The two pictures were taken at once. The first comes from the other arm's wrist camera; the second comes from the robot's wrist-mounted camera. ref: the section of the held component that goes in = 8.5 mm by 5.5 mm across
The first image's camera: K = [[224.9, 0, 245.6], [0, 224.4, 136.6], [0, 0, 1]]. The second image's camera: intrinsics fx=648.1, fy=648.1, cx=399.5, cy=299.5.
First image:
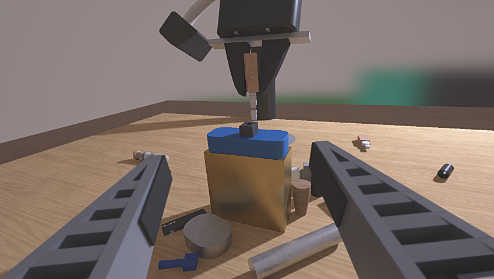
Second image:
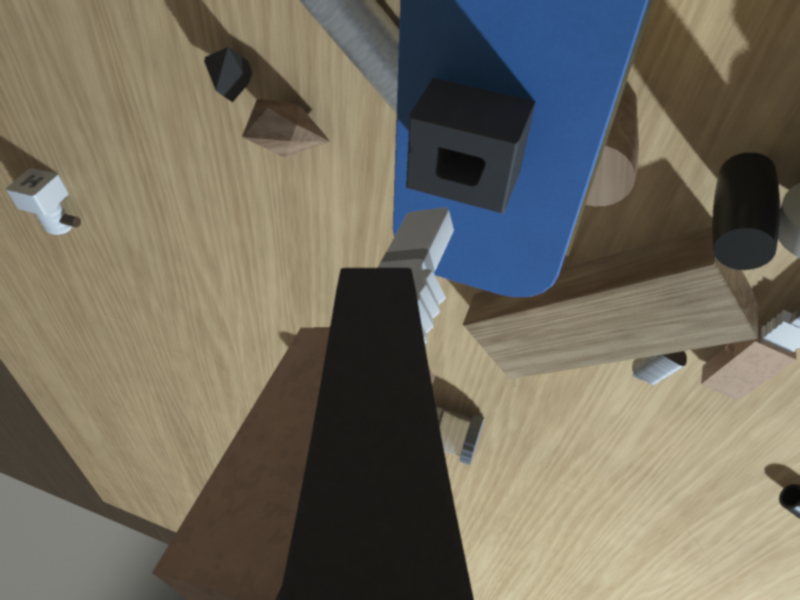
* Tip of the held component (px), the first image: (254, 119)
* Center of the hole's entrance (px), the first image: (248, 123)
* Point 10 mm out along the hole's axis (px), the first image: (248, 115)
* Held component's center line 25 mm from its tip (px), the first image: (252, 96)
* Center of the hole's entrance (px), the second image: (457, 167)
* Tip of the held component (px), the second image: (432, 221)
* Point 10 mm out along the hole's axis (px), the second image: (440, 203)
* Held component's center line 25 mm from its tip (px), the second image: (381, 322)
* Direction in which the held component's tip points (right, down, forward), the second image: [0.35, -0.70, 0.62]
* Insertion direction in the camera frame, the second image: [0.35, -0.71, 0.61]
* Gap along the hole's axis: 6.5 mm
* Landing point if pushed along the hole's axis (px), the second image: (443, 198)
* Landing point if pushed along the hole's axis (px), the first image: (254, 124)
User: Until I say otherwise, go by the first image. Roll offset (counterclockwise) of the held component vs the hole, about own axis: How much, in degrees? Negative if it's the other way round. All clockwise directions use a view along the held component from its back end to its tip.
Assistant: 27.4
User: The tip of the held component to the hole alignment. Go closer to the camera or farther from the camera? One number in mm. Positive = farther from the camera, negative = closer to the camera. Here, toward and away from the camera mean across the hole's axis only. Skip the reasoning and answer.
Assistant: 4.6
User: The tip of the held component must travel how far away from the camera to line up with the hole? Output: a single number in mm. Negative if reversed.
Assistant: 4.6
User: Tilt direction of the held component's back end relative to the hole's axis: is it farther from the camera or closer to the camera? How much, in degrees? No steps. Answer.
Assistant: 0.3° farther
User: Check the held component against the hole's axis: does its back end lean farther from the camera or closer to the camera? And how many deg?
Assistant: 0.3° farther
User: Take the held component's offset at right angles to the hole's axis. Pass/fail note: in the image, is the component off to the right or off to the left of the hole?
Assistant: Off to the right
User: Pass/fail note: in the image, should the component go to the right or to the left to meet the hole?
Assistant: To the left
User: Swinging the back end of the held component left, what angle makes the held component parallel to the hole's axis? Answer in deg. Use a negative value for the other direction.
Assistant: -0.8
